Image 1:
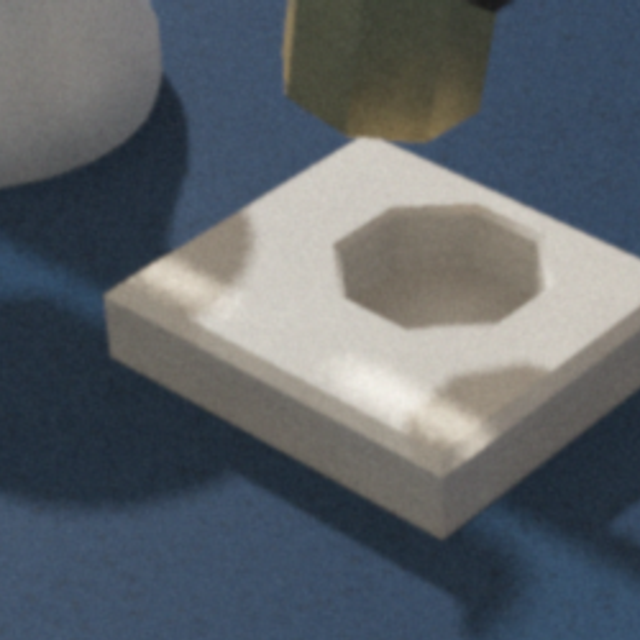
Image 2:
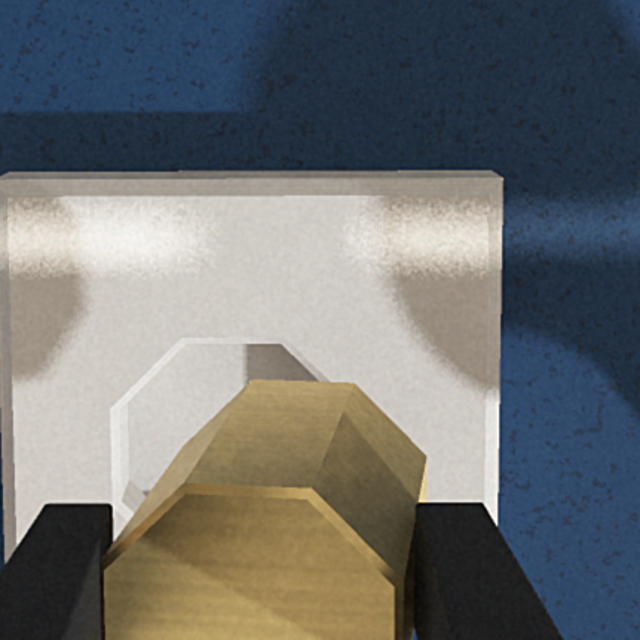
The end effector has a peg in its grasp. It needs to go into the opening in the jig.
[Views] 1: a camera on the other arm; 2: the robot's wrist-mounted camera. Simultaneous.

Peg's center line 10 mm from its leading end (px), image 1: (389, 19)
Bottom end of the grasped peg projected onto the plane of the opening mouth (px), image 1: (383, 252)
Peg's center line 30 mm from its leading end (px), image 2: (256, 614)
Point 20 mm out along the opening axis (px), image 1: (443, 137)
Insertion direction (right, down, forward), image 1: [-0.01, 0.70, 0.71]
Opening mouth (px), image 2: (234, 457)
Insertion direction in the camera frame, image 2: [0.00, -0.13, 0.99]
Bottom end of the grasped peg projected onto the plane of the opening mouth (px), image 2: (301, 432)
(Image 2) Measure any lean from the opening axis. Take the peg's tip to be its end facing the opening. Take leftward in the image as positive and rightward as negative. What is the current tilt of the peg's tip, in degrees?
-9°
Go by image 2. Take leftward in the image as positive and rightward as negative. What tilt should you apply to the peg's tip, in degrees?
9°
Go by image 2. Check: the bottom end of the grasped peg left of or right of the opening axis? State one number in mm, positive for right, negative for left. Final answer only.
+8.1
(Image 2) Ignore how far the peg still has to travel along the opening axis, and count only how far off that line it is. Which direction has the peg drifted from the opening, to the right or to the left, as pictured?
It has drifted to the right.
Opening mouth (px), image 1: (442, 264)
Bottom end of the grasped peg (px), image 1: (380, 84)
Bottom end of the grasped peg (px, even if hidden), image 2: (304, 497)
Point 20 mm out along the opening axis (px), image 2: (228, 508)
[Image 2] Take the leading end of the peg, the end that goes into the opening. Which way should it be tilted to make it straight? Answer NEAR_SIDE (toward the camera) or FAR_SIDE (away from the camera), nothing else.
FAR_SIDE
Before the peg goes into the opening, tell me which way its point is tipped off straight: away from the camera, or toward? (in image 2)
Toward
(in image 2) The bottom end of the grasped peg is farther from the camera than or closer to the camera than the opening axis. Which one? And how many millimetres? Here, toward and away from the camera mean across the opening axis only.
Closer, 3.5 mm
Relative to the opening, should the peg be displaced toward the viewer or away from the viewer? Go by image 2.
Away from the viewer
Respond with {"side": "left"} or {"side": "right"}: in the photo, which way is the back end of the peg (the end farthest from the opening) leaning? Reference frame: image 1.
{"side": "right"}
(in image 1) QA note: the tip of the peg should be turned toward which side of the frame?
Right
